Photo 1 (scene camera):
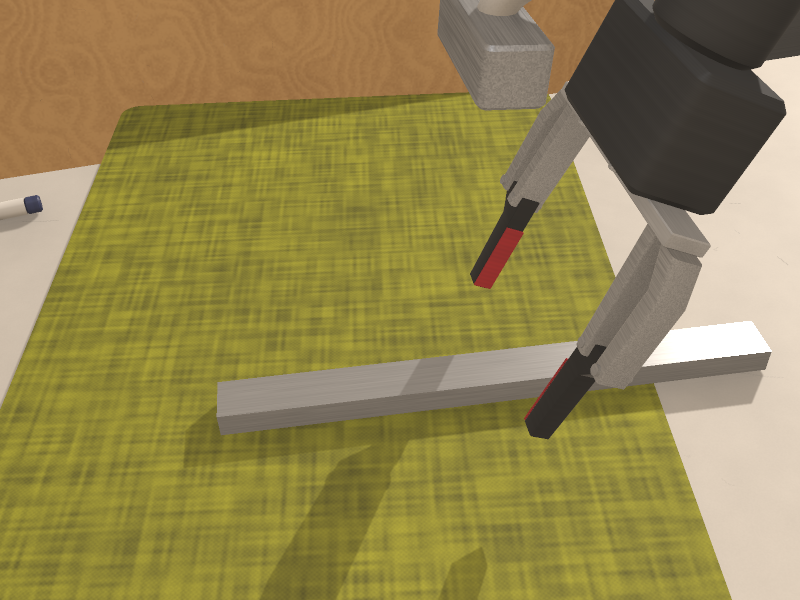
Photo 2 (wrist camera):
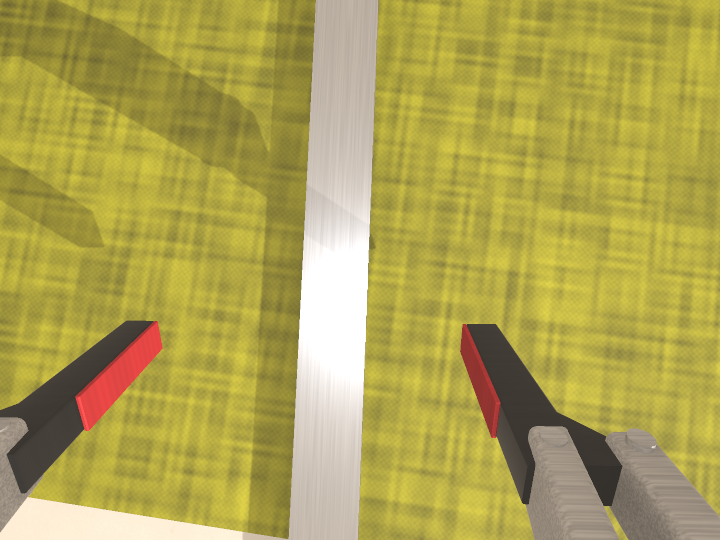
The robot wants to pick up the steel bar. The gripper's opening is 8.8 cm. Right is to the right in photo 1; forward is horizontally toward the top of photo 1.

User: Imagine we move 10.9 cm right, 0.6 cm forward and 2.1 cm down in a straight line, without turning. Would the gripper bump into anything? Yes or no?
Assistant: No
